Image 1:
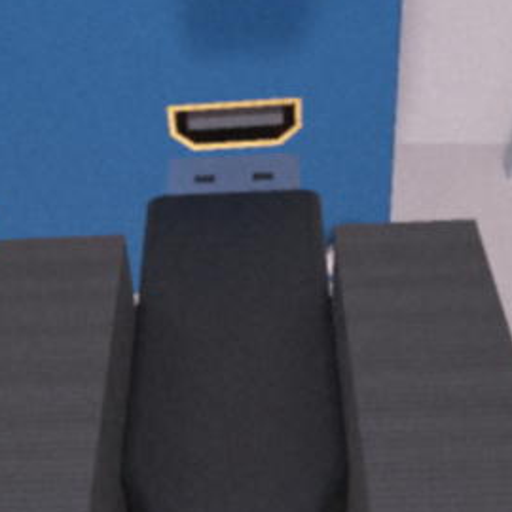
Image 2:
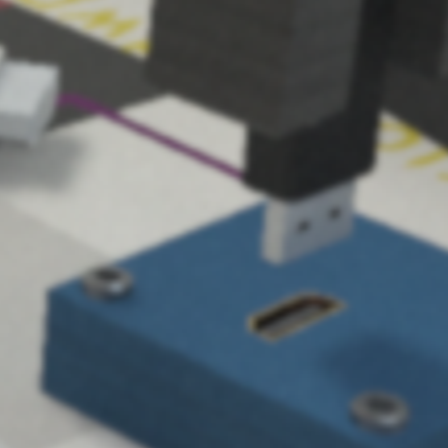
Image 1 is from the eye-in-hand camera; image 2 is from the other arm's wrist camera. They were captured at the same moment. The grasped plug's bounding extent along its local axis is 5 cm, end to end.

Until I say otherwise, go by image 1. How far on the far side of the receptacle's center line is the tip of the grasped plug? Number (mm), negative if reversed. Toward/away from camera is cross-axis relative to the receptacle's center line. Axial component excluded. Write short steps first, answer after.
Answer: Image 1: leading end at [234, 171], receptacle at [235, 124]
Image 2: leading end at [301, 245], receptacle at [292, 314]
Let g be the gap along the axis, d the offset away from image 1's camera, and s the offset to the right in image 1
s ≈ -0.1 mm
In image 1 it looks 5.1 mm out along the axis: 0.51 g + 0.86 d = 5.1
In image 2 it looks 8.9 mm out along the axis: 0.89 g + 0.28 d - 0.36 s = 8.9
Solving: g = 10.0 mm, d = 0.0 mm
So: 0.0

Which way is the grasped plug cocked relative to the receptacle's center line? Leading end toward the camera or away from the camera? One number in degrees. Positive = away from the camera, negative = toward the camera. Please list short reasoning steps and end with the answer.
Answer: Leading end at [234, 171]
30 mm back along its center line: [235, 370]
If it were straight, that would be at [235, 359]
The difference has a component of 10.4 px away from the camera
At about 8.07 px/mm, that's 10.4 / 8.07 = 1.3 mm
Its tail end leans asin(1.3 / 30) = 2° that way, so its leading end points toward the camera
So: -2
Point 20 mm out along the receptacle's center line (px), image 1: [236, 225]
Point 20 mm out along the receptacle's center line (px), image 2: [311, 173]
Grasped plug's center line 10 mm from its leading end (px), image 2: [309, 172]
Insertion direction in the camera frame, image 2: [-0.03, 0.88, 0.48]
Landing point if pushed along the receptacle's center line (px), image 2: [292, 314]
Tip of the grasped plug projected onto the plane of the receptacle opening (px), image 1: [234, 125]

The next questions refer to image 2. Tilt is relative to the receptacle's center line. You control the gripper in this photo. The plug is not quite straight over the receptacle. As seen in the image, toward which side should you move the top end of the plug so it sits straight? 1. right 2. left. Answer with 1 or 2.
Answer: 1
